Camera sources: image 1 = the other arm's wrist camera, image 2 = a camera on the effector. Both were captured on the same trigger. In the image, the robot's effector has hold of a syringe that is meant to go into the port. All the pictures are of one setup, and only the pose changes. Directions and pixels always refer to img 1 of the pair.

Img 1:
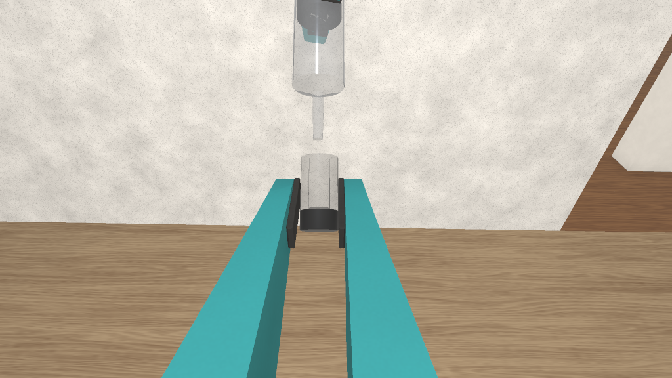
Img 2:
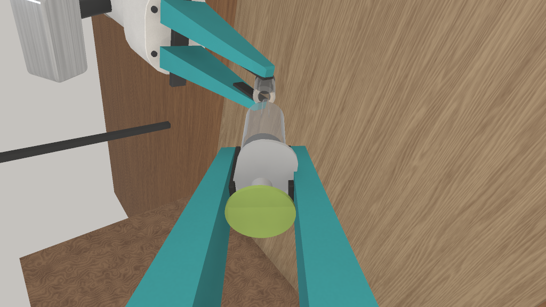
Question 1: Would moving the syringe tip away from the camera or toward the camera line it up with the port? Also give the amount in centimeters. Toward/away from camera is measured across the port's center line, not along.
toward, 0.11 cm
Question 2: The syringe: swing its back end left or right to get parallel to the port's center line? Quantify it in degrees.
0°
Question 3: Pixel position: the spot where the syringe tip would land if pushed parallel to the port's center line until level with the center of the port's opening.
(317, 159)

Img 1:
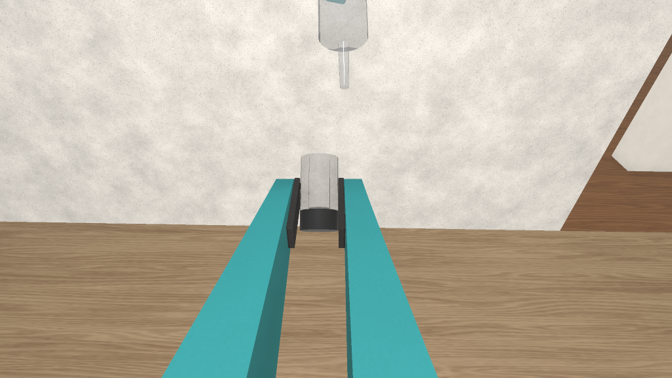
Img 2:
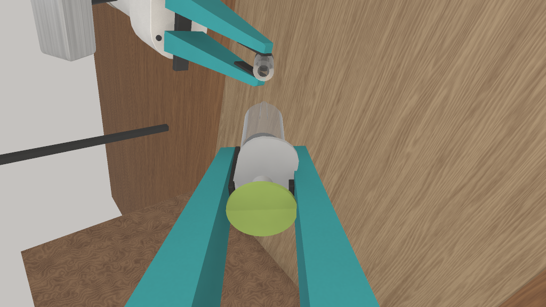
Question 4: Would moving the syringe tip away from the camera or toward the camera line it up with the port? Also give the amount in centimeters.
toward, 0.28 cm
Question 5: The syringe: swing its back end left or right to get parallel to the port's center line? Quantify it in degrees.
right, 1°
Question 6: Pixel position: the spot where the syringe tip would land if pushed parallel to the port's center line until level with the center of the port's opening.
(344, 160)
